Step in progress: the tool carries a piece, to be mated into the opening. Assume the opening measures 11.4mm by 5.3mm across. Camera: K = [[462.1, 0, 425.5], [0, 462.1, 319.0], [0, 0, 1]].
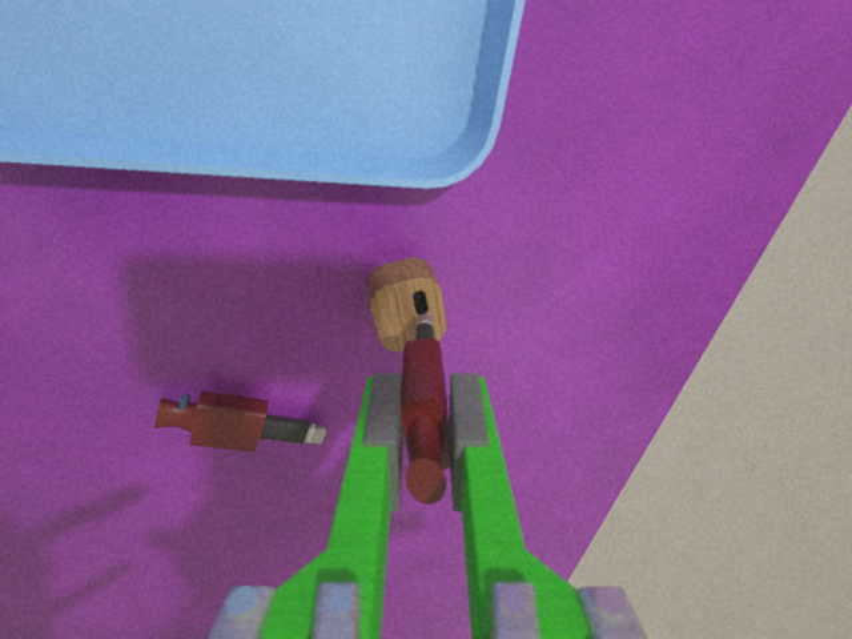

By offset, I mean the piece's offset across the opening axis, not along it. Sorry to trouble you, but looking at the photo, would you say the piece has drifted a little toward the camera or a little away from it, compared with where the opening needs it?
away

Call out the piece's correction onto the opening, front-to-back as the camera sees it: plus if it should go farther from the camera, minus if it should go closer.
-4.4 mm

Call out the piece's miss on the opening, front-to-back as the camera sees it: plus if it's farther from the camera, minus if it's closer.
+4.4 mm

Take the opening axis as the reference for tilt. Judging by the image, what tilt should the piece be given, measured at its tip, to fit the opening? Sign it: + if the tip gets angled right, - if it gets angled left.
-9°

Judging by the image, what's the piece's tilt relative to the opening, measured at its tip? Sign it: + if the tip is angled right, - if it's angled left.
9°

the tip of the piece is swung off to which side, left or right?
right

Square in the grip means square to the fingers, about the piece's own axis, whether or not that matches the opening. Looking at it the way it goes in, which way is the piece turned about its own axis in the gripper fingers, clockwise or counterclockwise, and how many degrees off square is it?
7° counterclockwise

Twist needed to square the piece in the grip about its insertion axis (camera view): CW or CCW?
CW

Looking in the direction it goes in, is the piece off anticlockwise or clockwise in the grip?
anticlockwise

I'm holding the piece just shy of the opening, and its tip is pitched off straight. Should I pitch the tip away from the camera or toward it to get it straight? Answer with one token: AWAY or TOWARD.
TOWARD
